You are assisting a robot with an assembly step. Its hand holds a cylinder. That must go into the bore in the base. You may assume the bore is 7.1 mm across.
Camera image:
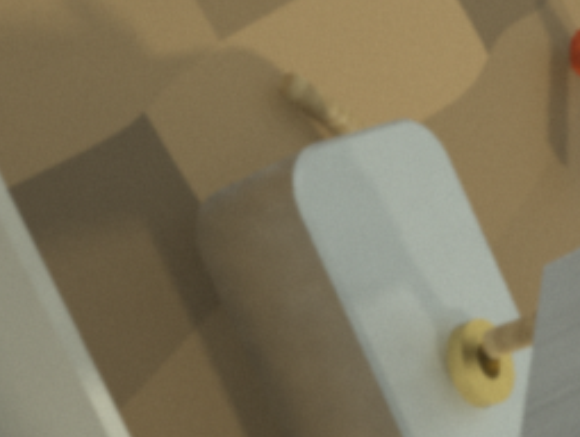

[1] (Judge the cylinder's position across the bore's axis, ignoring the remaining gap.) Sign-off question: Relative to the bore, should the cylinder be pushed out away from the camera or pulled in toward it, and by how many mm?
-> Out away from the camera, 1.5 mm
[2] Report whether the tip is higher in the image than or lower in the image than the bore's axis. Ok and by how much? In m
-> 0.0026 m higher
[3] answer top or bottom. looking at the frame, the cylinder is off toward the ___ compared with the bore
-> top
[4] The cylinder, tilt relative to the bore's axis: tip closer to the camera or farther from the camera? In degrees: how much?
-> 0°
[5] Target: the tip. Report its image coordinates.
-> [488, 344]
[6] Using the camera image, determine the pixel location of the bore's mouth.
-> [489, 360]
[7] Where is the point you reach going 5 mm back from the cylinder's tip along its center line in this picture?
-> [511, 336]
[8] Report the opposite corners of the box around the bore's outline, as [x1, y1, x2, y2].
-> [476, 341, 500, 379]
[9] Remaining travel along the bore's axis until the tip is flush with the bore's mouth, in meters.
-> 0.0020 m
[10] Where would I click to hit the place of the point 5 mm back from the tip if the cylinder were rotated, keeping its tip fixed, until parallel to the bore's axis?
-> [511, 336]
